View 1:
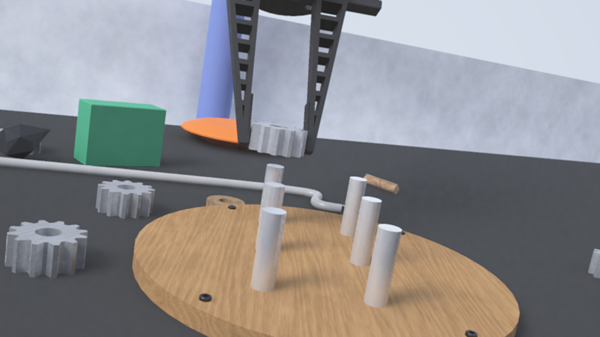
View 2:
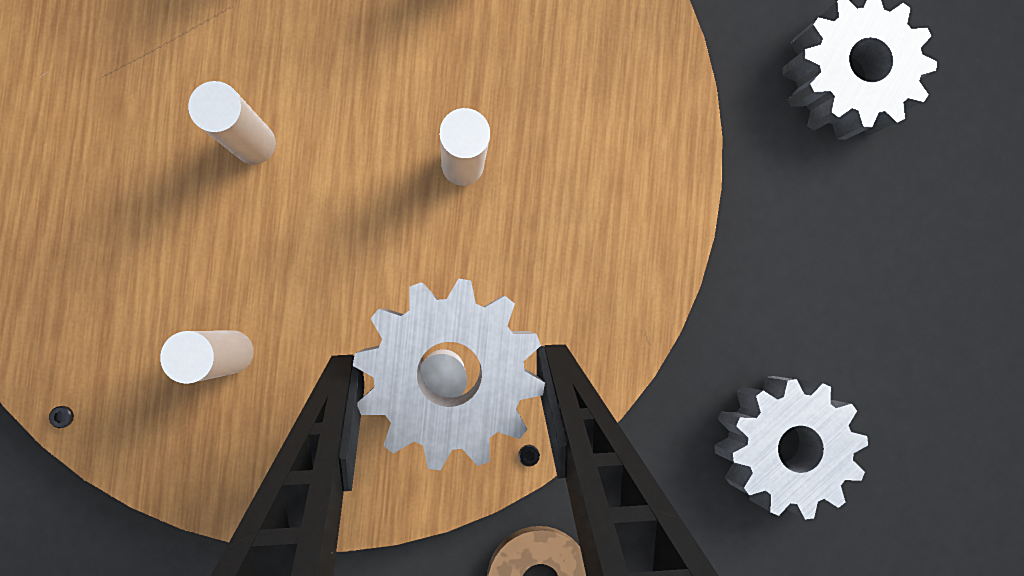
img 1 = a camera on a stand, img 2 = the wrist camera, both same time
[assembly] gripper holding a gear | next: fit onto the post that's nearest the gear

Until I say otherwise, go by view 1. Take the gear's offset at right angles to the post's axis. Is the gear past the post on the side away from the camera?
No
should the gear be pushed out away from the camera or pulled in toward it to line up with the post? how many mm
pushed out away from the camera, 2.8 mm
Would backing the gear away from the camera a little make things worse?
No
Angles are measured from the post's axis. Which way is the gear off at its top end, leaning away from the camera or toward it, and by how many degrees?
Away from the camera, 2°
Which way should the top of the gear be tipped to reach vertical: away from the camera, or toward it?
toward
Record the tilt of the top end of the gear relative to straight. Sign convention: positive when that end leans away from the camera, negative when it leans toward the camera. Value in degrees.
2°
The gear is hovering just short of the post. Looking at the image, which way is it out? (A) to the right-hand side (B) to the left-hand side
B
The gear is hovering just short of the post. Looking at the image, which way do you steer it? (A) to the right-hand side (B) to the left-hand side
A
